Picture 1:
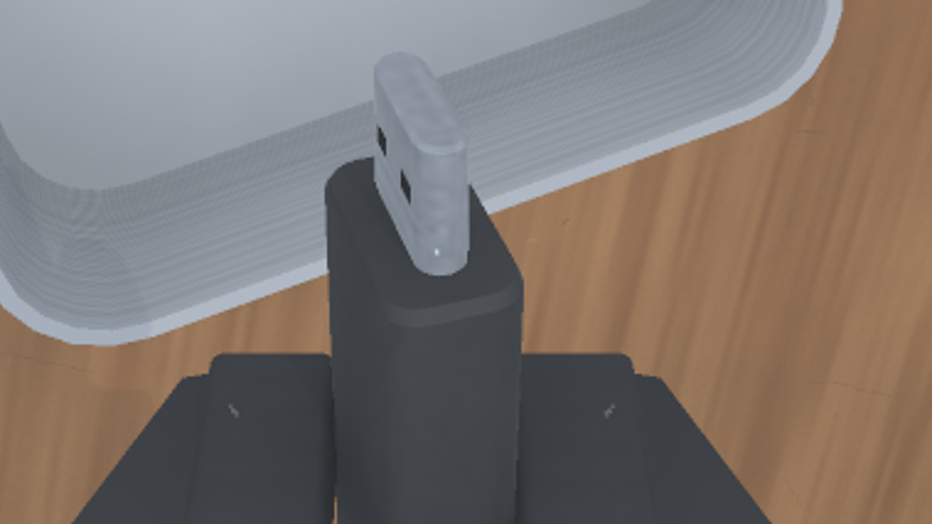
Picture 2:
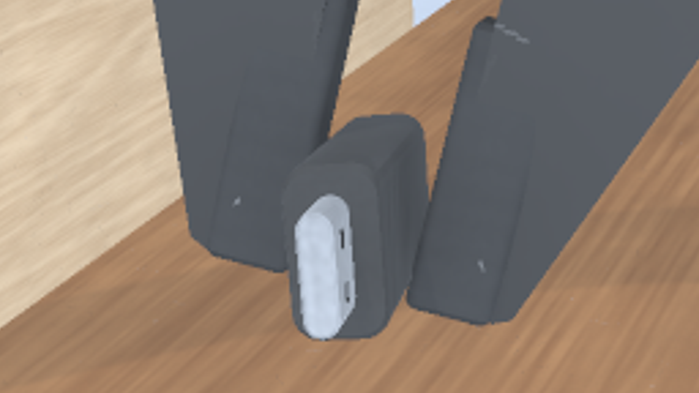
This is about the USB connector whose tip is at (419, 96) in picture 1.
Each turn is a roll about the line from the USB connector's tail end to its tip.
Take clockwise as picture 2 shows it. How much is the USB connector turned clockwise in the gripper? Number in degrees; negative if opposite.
-18
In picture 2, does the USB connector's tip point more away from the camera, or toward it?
toward
